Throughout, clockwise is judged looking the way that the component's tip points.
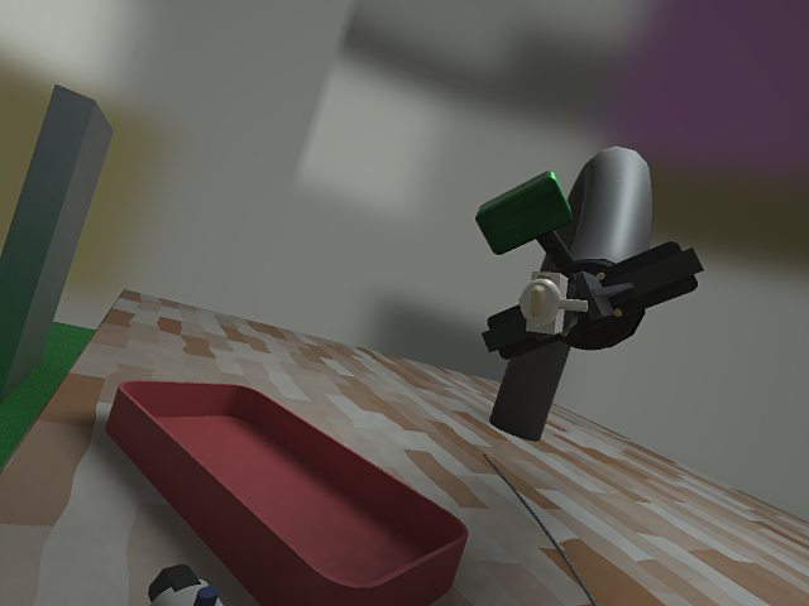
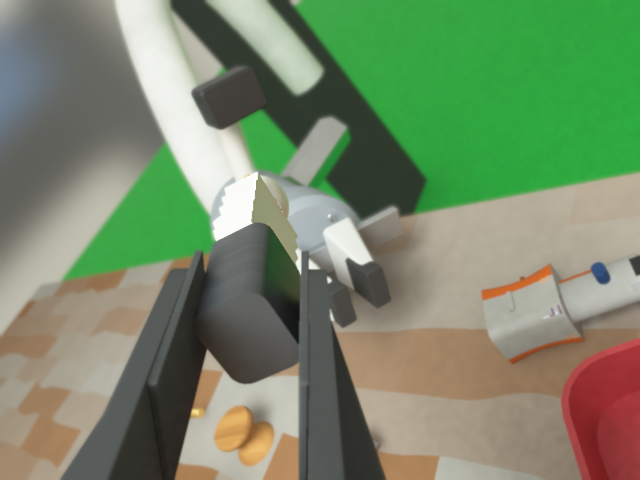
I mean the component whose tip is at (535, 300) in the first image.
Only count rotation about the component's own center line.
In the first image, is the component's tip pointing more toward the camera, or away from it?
Toward

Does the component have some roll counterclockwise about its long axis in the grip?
Yes

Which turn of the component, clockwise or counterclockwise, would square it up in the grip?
Clockwise
